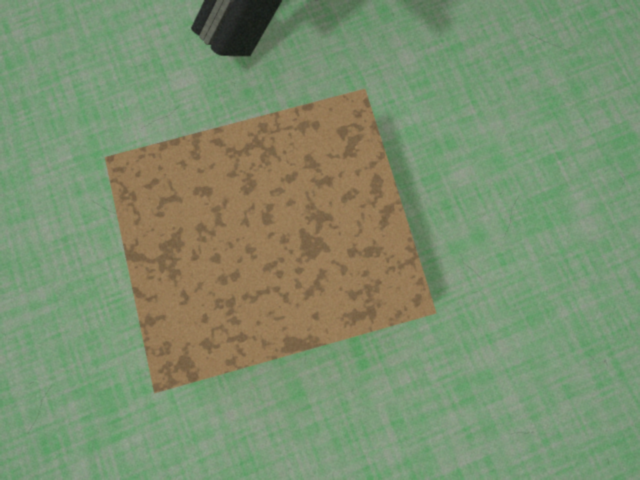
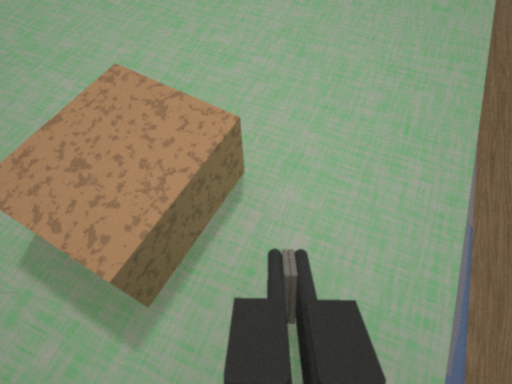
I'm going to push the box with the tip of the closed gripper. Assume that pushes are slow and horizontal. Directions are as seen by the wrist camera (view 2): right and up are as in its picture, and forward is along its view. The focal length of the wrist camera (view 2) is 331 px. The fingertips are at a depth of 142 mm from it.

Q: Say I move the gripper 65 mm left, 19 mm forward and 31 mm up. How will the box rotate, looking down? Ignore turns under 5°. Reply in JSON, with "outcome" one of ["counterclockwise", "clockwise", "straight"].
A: {"outcome": "straight"}

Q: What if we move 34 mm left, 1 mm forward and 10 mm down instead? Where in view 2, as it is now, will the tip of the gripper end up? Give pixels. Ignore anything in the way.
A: [208, 295]
